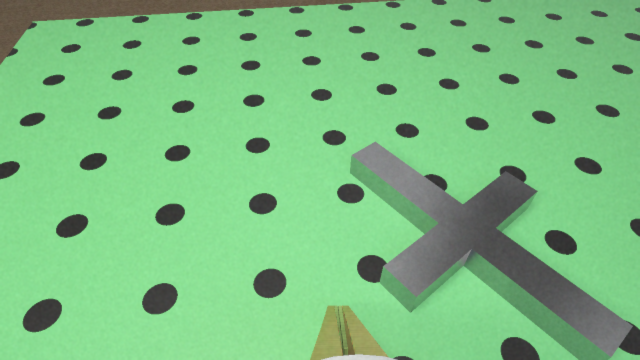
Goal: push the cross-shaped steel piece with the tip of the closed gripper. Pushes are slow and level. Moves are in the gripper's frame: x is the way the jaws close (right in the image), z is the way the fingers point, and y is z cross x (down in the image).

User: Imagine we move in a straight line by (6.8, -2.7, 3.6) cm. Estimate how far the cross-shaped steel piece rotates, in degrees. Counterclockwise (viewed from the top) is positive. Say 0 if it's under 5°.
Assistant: 0
